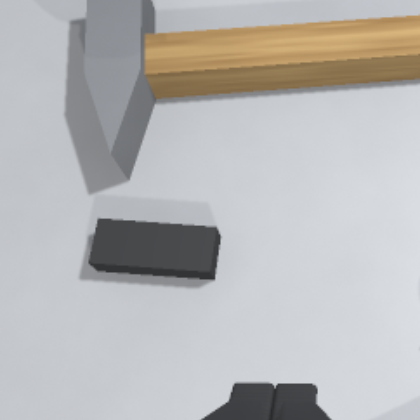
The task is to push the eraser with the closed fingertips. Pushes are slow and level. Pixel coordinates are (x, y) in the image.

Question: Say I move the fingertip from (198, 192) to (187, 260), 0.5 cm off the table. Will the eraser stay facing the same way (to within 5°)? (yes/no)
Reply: no
